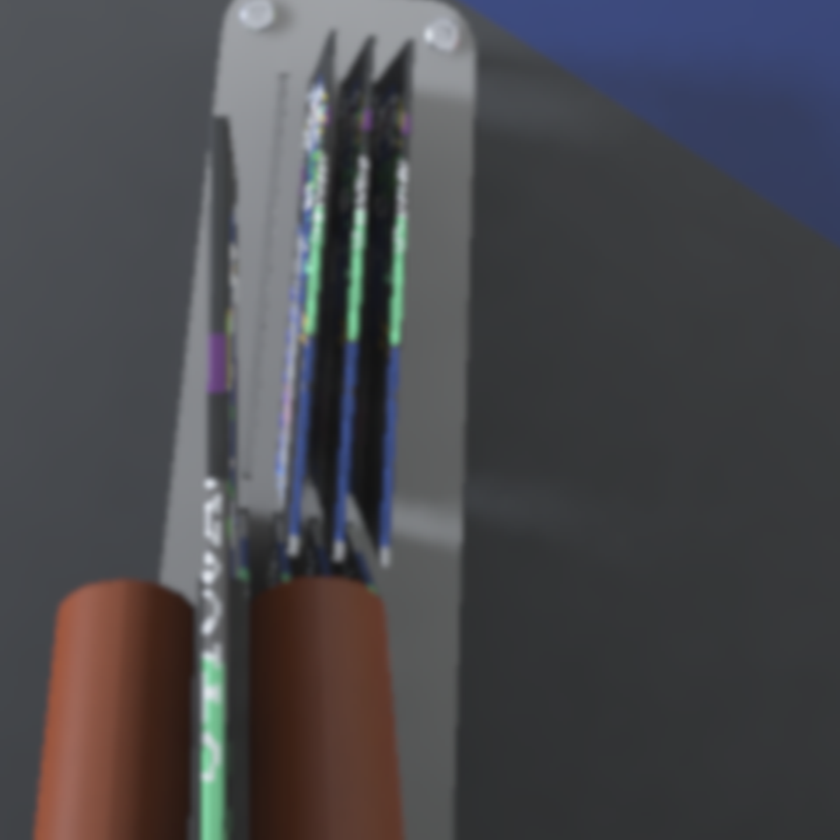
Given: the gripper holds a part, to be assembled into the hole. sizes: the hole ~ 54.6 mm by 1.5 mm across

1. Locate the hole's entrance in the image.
(266, 263)

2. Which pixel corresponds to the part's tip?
(233, 500)

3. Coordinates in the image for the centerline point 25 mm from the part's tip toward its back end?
(231, 554)

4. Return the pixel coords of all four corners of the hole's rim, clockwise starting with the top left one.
(278, 78), (287, 79), (252, 472), (241, 470)

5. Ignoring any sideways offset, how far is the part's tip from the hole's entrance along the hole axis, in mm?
Unclear from nearly end-on: probably 65 to 89 mm. A side view would settle it.

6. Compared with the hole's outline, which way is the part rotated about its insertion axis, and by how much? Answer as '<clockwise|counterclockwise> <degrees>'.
counterclockwise 6

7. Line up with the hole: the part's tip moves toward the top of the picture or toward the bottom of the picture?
Up

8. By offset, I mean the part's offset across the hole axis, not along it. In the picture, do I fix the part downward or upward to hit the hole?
Fix it upward in the picture.

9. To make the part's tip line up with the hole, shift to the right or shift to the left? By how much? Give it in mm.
Right, 4.2 mm
